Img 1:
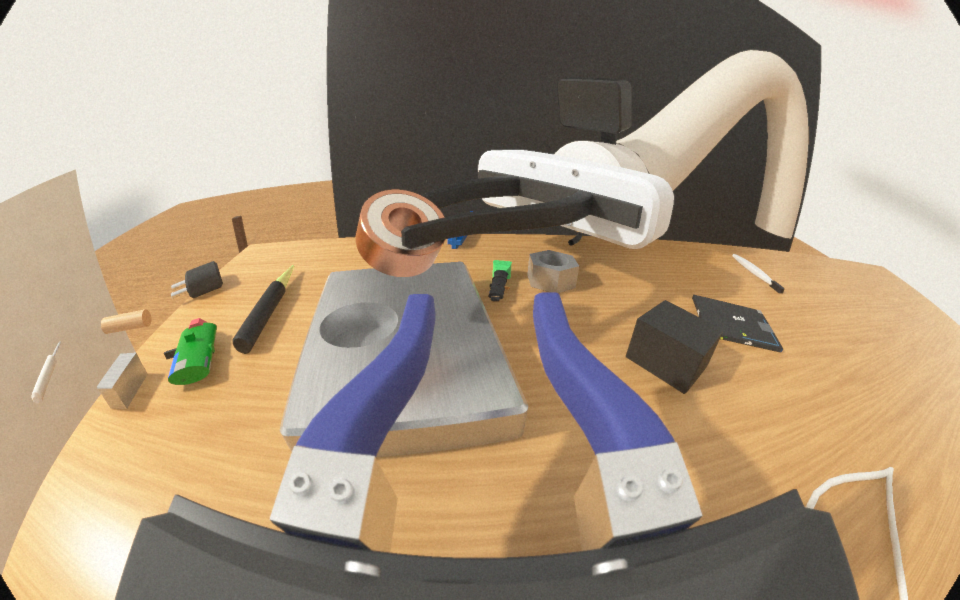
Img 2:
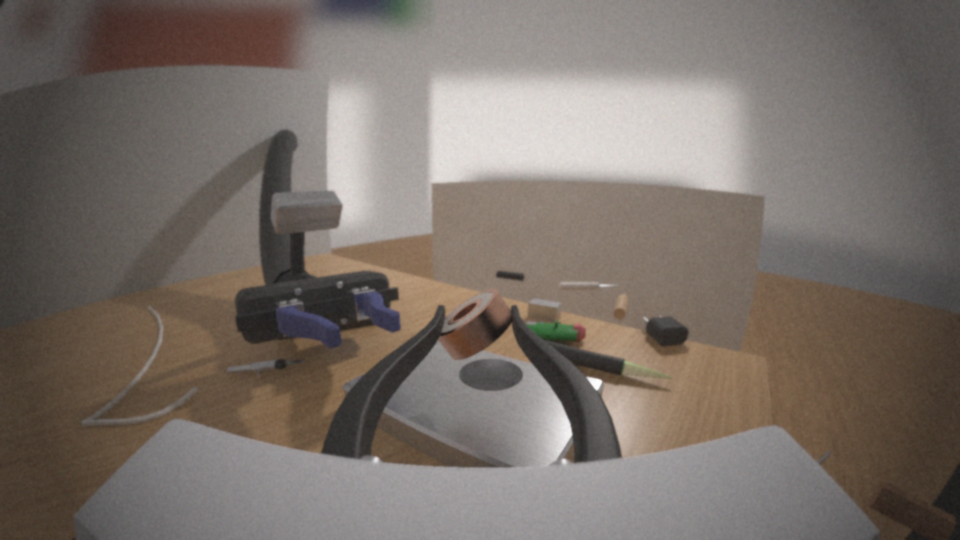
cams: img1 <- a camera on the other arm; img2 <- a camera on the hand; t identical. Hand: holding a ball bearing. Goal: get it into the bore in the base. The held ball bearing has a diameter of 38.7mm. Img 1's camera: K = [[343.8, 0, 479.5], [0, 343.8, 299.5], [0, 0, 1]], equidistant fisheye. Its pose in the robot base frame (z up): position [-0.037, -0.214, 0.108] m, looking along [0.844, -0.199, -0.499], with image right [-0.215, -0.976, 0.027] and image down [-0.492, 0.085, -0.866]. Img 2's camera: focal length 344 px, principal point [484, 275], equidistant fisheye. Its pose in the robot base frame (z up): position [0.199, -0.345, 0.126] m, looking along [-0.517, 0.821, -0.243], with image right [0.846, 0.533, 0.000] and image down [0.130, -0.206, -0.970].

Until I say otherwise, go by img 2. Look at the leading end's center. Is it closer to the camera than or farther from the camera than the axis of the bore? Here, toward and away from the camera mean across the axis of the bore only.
Closer

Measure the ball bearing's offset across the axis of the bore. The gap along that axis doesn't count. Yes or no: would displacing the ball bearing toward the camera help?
No

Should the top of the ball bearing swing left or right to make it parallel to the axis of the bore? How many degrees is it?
Right, 34 degrees

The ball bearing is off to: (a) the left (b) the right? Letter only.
a

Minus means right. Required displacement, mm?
-5.2 mm
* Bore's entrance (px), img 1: [358, 322]
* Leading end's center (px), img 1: [397, 242]
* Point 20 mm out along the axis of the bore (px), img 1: [351, 286]
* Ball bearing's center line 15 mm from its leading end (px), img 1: [405, 219]
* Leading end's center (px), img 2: [481, 334]
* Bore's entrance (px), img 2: [490, 373]
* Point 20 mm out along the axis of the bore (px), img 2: [491, 344]
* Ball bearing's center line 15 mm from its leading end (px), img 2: [464, 311]
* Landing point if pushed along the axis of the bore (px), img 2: [481, 394]
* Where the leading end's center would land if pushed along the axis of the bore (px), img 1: [403, 310]

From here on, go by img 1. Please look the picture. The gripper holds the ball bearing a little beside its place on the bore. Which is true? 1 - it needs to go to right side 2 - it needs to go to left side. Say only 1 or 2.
2

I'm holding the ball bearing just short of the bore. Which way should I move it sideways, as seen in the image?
Left.
